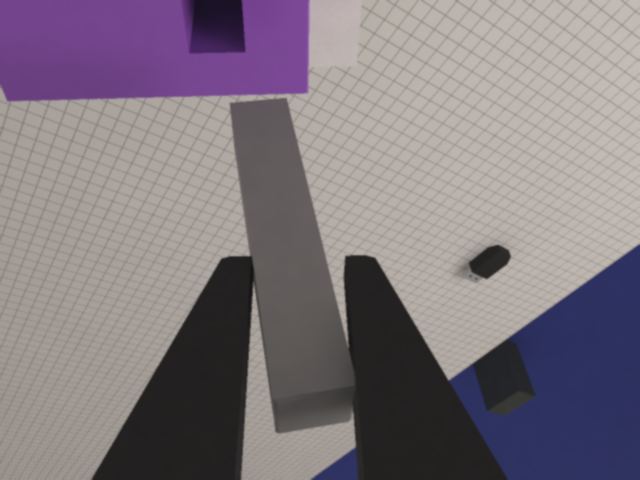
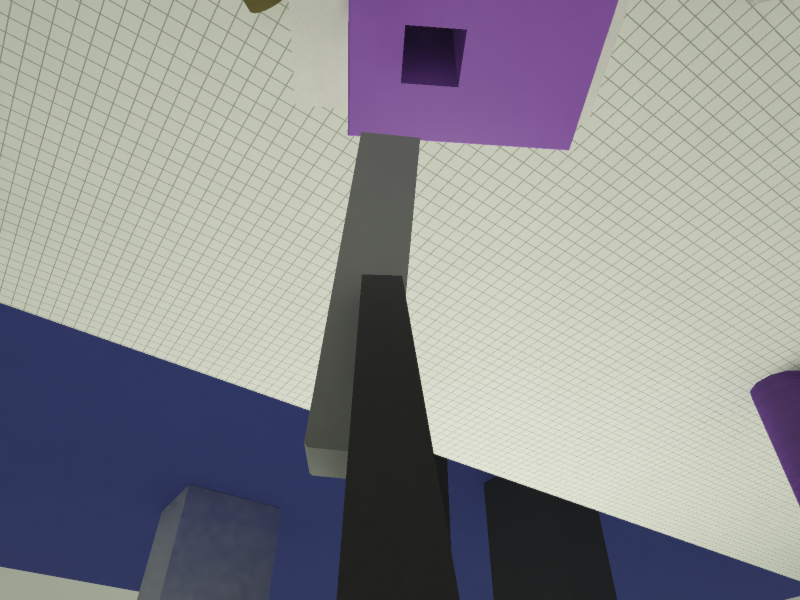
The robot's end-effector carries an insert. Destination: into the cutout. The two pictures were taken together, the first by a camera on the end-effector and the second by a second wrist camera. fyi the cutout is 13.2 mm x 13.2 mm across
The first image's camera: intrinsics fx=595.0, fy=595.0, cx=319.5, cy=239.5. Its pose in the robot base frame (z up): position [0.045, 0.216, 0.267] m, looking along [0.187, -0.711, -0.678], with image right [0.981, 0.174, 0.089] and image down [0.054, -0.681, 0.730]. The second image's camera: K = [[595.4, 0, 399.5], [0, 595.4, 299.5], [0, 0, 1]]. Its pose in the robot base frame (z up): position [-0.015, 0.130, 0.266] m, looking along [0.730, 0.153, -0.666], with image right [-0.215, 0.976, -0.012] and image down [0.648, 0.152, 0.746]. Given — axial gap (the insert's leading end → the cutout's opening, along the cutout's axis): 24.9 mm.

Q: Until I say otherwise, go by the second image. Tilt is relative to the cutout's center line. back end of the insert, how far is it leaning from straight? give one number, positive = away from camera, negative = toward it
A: +5.4°
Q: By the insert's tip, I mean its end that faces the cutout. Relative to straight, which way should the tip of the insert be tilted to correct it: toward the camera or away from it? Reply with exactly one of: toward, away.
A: away
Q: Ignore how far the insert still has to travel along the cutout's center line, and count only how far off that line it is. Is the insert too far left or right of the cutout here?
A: left
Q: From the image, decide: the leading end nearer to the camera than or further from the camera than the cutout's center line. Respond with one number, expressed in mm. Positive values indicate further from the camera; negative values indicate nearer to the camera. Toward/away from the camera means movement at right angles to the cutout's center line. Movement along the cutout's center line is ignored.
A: 8.4
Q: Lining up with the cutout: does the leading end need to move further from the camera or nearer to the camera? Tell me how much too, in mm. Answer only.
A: Nearer, 8.4 mm
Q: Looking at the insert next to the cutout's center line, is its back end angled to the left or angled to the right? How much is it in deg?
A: Left, 3.9°
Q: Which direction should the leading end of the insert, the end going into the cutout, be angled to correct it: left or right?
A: left
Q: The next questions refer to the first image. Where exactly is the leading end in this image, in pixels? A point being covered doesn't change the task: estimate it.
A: [259, 121]
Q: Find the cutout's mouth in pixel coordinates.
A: [214, 26]
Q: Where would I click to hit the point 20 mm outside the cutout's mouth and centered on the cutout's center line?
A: [211, 74]
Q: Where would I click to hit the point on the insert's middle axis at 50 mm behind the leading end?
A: [298, 323]
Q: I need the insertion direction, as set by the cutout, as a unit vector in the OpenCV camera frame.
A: [-0.09, -0.73, 0.68]
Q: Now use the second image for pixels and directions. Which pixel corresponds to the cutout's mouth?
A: [432, 57]
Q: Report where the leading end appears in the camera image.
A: [389, 156]
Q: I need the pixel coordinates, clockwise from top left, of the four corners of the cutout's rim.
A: [405, 24], [467, 29], [458, 87], [400, 83]
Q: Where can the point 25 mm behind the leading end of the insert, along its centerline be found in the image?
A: [377, 249]
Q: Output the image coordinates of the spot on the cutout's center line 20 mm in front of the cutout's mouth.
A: [435, 105]
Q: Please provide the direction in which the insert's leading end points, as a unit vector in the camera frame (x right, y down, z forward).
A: [0.08, -0.80, 0.59]
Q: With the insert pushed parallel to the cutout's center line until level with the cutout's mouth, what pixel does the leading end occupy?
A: [392, 93]
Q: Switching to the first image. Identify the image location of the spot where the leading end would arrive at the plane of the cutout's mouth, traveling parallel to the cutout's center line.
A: [257, 59]
